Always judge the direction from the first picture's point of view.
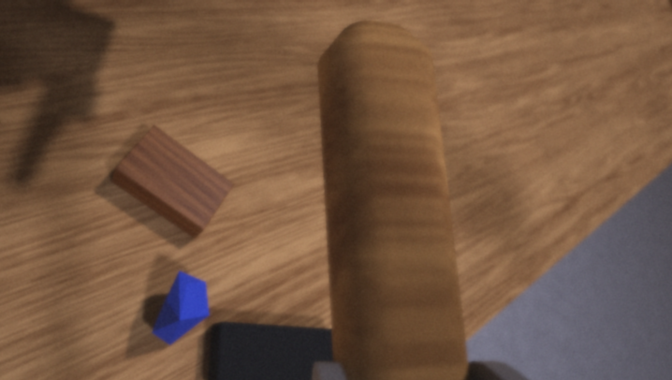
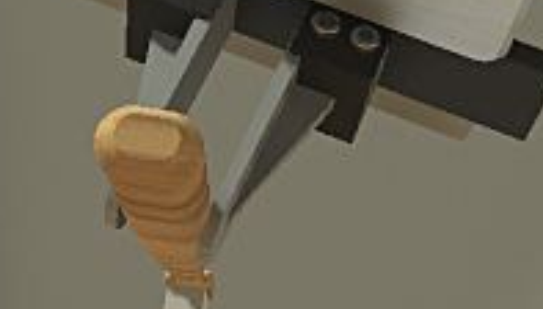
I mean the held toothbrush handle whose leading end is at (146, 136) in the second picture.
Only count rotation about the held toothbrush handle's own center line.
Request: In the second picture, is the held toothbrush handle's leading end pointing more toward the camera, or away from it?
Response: Toward

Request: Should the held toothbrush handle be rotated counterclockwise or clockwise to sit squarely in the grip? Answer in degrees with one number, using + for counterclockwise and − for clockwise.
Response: +12.8

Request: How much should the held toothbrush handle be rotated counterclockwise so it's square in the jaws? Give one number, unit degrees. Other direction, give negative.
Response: +12.8
